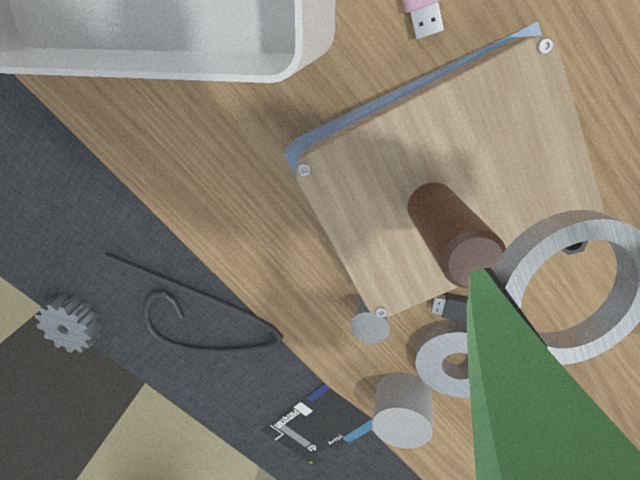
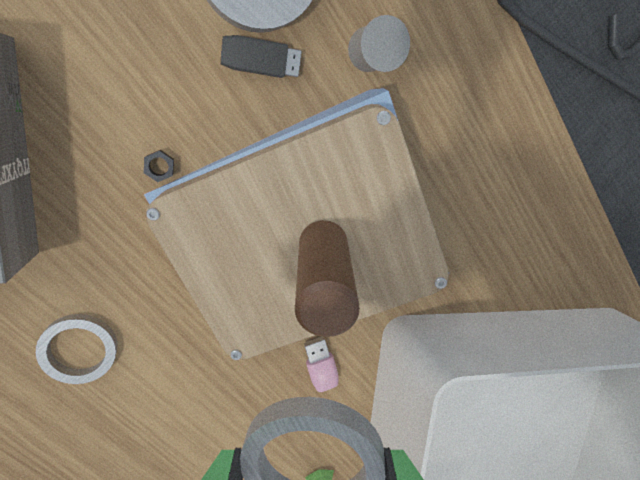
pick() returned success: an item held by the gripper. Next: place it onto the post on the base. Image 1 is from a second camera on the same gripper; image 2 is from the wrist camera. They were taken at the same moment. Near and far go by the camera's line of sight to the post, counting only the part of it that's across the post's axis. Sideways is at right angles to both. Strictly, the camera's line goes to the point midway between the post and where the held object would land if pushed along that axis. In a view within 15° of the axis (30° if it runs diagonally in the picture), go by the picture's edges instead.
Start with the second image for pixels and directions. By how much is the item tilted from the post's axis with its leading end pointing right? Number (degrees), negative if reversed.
6
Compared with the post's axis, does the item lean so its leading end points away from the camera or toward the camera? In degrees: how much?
0°
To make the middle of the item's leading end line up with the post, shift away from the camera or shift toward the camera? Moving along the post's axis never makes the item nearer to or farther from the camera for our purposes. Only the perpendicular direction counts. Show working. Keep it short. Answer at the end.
The second image: leading end at (314, 449), post at (327, 312)
The first image: leading end at (561, 283), post at (475, 262)
Let g be the gap along the axis, d the offset away from the second image's camera, and s the offset to the right in the second image
s ≈ -5.0 mm
In the second image it looks 35.1 mm out along the axis: 0.54 g + 0.84 d + 0.03 s = 35.1
In the first image it looks 14.7 mm out along the axis: 0.54 g - 0.7 d - 0.46 s = 14.7
Solving: g = 42.2 mm, d = 14.8 mm
Final answer: Toward
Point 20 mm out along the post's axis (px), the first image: (499, 292)
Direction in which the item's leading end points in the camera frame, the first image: [-0.11, -0.36, 0.92]
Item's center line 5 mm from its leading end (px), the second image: (311, 466)
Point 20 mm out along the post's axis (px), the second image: (329, 349)
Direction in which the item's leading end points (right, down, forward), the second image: [0.11, -0.39, 0.91]
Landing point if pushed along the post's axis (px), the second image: (313, 349)
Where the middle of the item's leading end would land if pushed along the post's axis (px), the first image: (492, 219)
